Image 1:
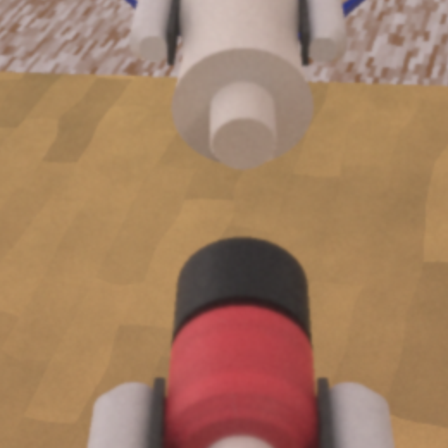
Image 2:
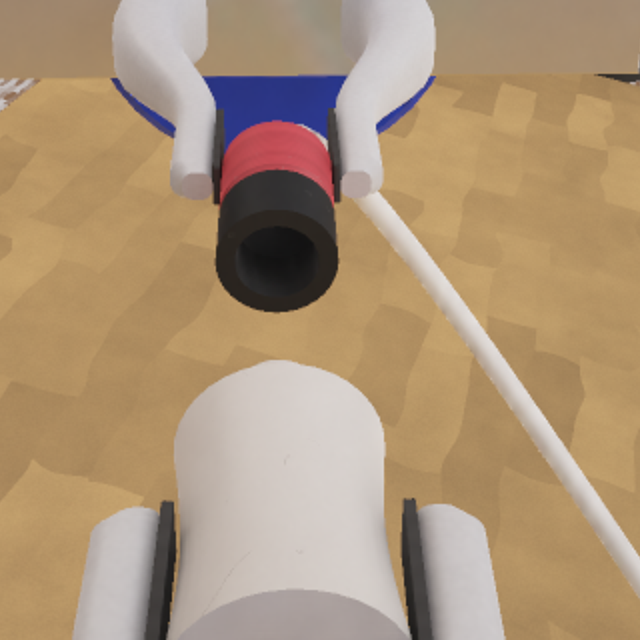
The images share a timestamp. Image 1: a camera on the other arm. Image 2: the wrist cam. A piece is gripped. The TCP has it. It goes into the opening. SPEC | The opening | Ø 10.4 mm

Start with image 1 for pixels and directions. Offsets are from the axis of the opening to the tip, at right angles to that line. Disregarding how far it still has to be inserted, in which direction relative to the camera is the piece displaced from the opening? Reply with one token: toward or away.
toward
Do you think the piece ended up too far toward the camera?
Yes
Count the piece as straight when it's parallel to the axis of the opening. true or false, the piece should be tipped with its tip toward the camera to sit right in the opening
true
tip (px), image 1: [243, 144]
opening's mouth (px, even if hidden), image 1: [242, 289]
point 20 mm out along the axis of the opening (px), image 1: [243, 185]
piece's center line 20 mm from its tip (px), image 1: [241, 65]
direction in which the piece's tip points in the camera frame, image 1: [0.02, 0.47, -0.88]
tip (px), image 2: [277, 394]
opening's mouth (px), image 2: [277, 262]
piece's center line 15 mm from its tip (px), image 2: [281, 499]
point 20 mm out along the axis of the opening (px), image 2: [277, 369]
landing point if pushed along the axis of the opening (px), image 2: [276, 248]
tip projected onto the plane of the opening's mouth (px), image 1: [242, 275]
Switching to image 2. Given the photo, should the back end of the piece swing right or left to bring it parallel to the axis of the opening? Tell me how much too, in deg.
1° left
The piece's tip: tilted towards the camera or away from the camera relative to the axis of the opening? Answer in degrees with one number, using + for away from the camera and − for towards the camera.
2
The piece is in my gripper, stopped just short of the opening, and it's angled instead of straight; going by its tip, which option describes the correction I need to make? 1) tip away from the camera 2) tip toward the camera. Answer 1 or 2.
2
